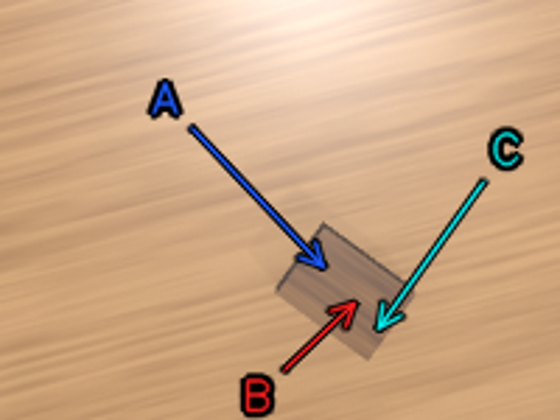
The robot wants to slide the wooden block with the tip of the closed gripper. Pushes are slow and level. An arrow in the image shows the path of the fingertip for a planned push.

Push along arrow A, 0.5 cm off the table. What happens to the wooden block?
It slides along with almost no turn.
